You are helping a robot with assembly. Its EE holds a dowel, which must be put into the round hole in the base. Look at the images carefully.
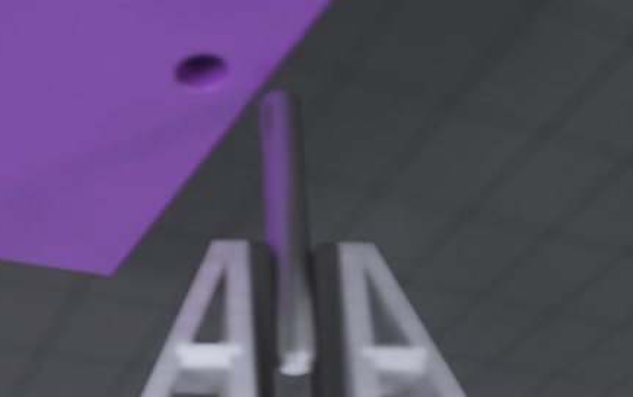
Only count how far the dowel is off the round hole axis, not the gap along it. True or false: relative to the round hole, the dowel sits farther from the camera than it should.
True
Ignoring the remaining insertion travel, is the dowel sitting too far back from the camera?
Yes.
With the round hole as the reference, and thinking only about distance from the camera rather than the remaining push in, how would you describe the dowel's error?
Further from the camera than the target
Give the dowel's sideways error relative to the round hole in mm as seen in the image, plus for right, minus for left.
+7.9 mm
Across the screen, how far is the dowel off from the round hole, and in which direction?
7.9 mm to the right
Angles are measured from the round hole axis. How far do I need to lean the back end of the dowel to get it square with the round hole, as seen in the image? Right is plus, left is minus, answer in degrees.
3°
